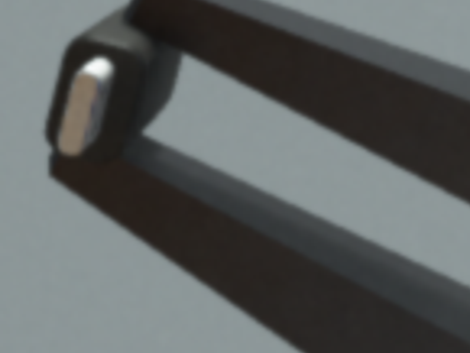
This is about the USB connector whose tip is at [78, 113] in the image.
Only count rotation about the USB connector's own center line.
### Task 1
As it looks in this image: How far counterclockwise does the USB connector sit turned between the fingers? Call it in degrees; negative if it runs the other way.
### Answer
+13
